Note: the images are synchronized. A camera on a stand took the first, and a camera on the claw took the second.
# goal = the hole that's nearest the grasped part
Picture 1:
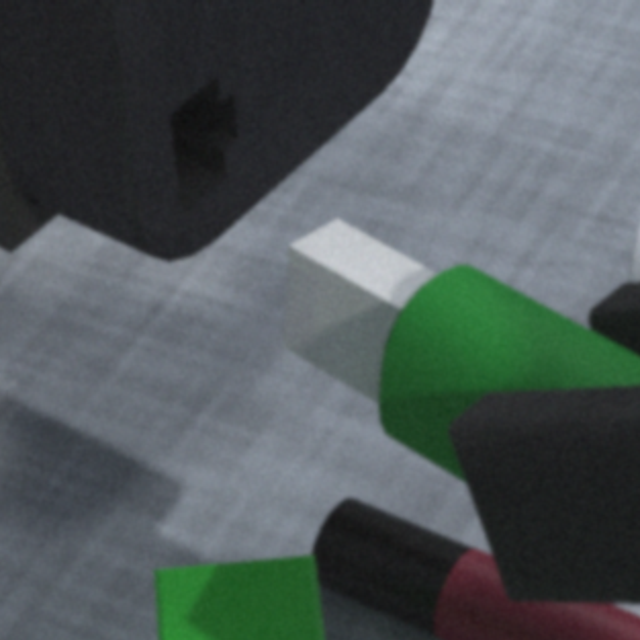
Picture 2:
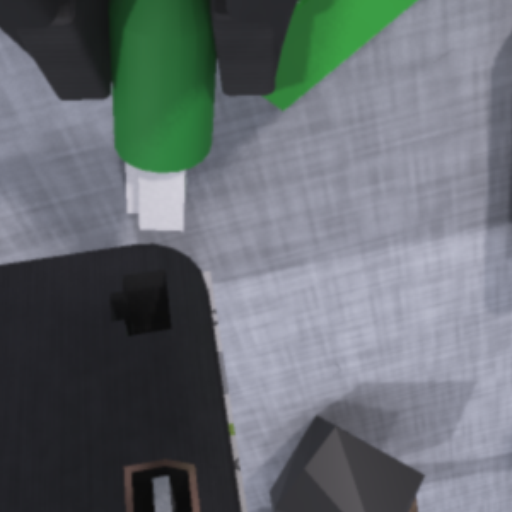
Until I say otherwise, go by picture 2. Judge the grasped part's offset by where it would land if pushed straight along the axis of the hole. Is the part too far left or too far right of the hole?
right

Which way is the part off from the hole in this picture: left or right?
right

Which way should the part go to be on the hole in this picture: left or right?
left

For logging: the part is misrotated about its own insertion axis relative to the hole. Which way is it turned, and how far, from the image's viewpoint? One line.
clockwise 8 degrees

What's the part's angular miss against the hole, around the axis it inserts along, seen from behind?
8 degrees clockwise

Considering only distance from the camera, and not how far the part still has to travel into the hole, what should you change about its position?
Move it closer to the camera

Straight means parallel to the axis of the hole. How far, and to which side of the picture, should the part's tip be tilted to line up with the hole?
7° to the right
